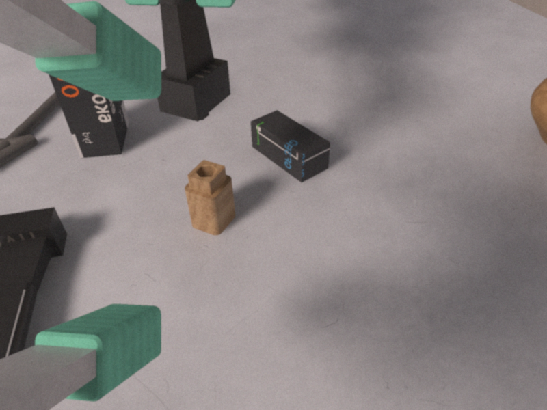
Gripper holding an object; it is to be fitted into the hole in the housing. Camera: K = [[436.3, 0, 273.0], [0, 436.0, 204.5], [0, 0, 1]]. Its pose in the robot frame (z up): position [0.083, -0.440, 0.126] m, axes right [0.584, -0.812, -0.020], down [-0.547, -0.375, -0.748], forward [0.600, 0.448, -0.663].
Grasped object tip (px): (198, 115)
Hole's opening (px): (206, 170)
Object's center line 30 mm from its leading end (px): (185, 27)
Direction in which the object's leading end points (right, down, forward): [0.02, 0.75, 0.66]
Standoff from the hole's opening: 24 mm
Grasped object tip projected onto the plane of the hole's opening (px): (206, 170)
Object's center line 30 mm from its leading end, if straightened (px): (184, 27)

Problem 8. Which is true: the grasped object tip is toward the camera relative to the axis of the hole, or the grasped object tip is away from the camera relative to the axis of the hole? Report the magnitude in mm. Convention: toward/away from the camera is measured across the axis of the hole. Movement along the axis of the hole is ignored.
0 mm

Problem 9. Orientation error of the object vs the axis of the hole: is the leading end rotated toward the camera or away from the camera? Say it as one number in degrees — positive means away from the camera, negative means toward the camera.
0

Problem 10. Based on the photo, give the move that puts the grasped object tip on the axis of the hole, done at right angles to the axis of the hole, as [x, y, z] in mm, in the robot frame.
[-0.1, 0.1, 0.0]

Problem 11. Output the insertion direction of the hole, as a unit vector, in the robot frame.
[0.00, 0.00, -1.00]

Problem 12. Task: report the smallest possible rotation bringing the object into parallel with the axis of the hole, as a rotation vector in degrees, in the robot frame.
[0, 0, 0]

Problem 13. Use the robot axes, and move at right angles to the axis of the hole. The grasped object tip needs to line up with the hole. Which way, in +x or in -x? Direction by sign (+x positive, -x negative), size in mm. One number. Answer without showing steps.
0
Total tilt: 0°
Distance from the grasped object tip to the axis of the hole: 0 mm
